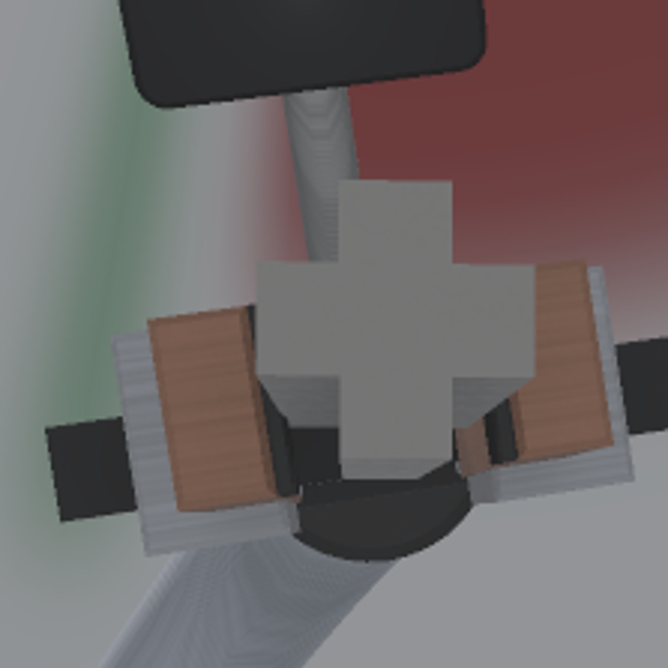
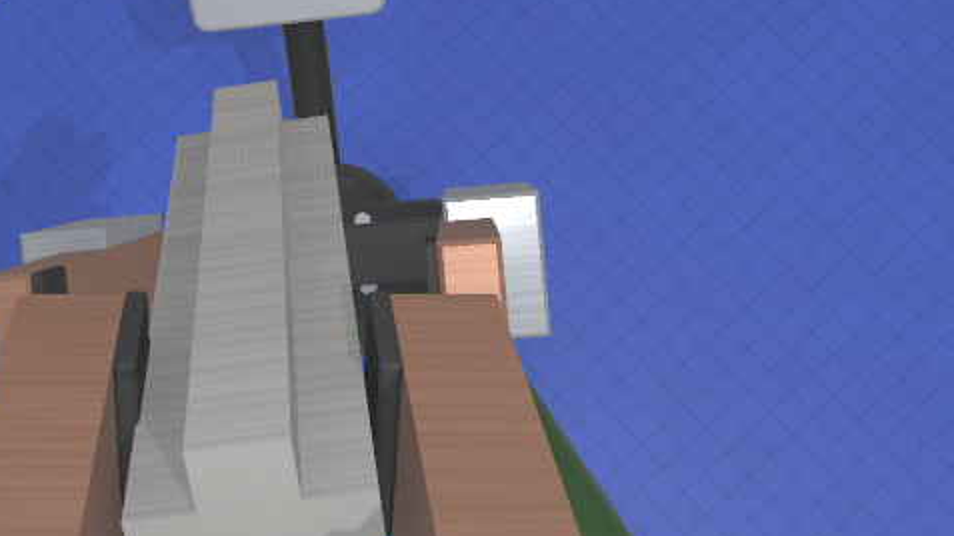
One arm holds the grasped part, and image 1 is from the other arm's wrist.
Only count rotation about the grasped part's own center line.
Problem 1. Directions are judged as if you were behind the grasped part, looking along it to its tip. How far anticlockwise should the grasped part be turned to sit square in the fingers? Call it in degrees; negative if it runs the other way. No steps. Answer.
-9
